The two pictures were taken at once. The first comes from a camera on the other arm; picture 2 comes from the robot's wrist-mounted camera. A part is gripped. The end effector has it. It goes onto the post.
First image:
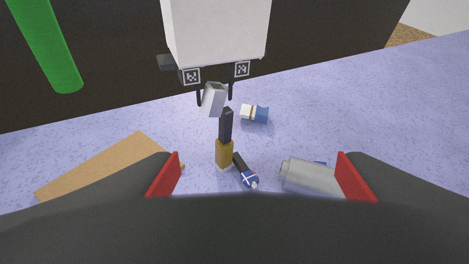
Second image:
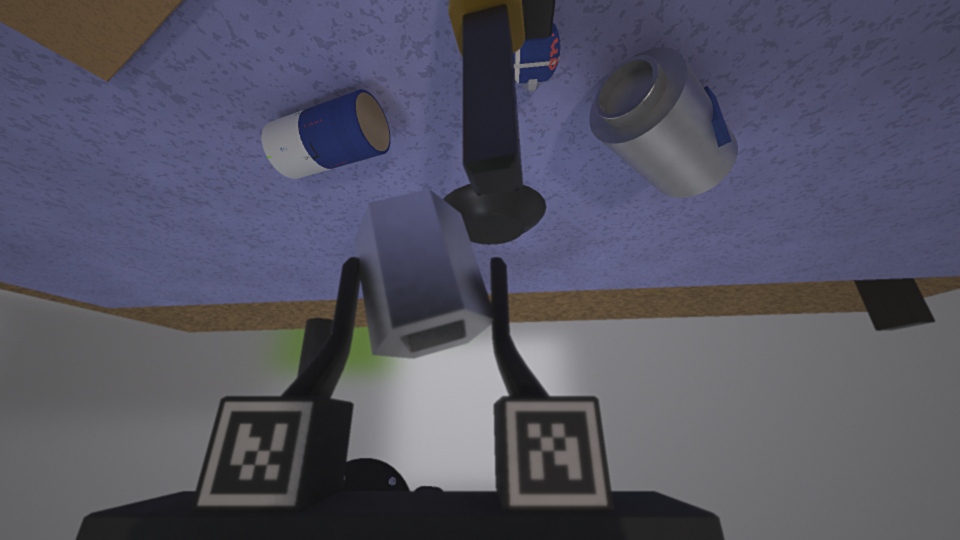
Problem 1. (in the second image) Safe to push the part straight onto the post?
No. Tilt the part's back end 15° left and 7° to the far side, pivoting on its leading end. Turn it 14° counterclockwise, as seen from its back end. Shift the part 20.7 mm right and 8.6 mm to the near side. Then slide it straight on.
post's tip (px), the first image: (226, 109)
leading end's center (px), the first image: (210, 111)
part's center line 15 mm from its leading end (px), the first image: (214, 99)
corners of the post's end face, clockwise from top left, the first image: (220, 108), (227, 105), (232, 110), (225, 113)
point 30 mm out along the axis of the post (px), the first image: (227, 86)
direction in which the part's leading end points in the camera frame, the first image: [-0.27, 0.81, 0.52]
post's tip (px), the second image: (494, 182)
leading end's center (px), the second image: (408, 225)
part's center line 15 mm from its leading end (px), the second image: (421, 277)
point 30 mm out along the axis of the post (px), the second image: (499, 305)
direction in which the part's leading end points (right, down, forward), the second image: [-0.27, -0.85, 0.44]
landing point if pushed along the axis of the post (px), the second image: (409, 200)
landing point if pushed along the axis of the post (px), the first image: (210, 116)
